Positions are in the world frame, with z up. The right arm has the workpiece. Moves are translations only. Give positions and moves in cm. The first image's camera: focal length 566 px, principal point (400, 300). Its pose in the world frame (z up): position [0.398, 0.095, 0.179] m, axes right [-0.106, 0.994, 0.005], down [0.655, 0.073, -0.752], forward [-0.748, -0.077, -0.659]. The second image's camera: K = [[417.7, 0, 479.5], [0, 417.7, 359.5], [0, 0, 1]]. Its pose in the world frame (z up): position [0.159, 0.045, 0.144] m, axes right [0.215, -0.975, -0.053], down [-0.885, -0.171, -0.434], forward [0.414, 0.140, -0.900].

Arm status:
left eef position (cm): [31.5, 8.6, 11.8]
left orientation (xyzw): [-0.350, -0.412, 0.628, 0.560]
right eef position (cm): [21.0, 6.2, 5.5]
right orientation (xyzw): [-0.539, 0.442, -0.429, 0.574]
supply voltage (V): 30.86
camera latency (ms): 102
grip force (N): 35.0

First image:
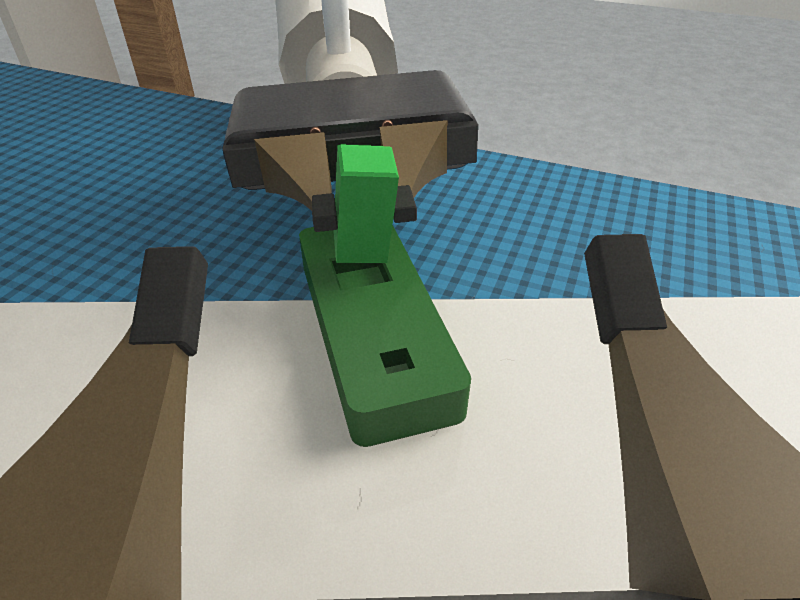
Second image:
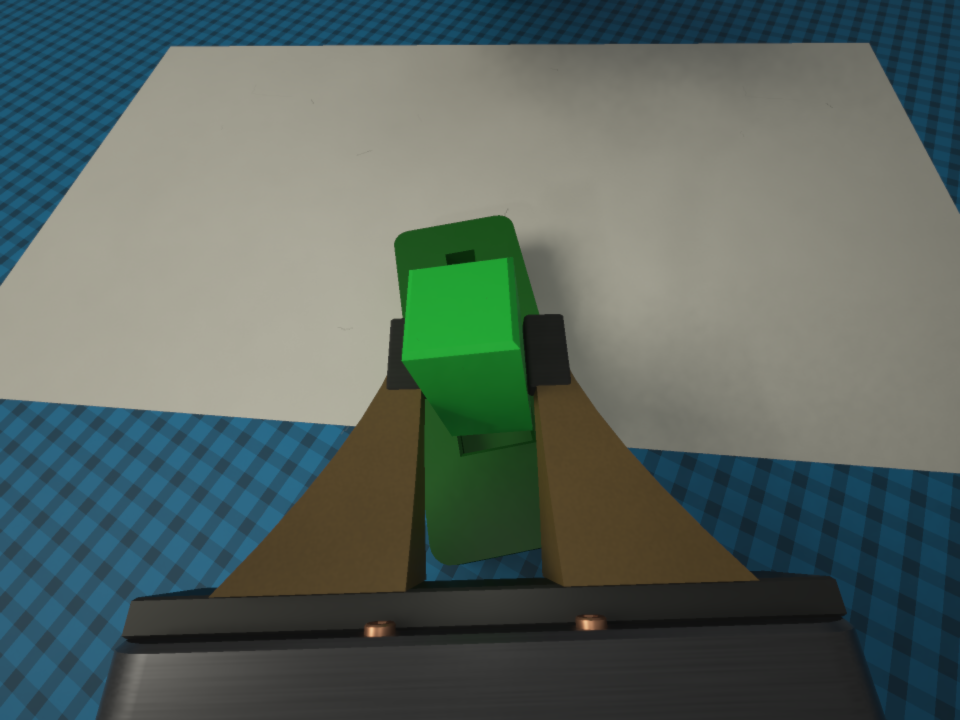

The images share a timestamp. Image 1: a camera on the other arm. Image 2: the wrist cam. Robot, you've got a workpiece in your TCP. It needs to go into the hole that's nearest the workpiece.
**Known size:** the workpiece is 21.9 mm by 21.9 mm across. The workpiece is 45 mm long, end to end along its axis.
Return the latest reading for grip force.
35.0 N
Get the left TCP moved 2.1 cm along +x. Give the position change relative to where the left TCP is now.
[2.1, 0.0, 0.0]
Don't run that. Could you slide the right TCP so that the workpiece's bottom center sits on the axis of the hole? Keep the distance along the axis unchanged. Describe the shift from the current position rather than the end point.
[0.0, 0.0, 0.0]
